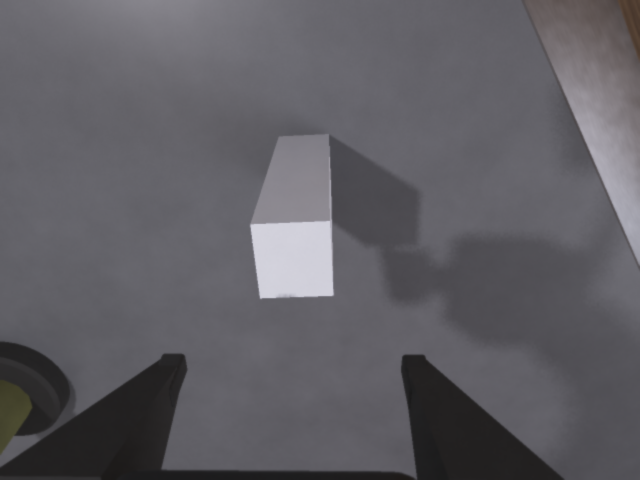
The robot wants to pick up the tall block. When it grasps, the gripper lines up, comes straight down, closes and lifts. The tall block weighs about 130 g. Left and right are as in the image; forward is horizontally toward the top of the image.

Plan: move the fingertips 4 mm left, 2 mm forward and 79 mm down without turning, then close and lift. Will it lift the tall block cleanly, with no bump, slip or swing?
Yes.
